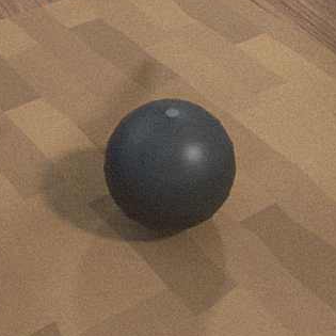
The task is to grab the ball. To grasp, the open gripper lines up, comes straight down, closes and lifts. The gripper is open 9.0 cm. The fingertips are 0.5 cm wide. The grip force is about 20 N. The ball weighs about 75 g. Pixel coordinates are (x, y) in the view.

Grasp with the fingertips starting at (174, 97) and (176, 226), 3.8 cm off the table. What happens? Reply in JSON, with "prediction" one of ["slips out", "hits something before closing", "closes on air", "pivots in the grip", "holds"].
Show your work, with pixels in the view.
Way in: clear.
The fingers overlap it by 2.4 cm from their tips.
Width at the pads: 5.9 cm
Once gripped, the pads press on it about 10° from head-on.
Weight: about 75 g
Center of mass: (169, 165), 0.2 cm horizontally from the middle of where it's gripped
The pads can hold that.
Answer: {"prediction": "holds"}
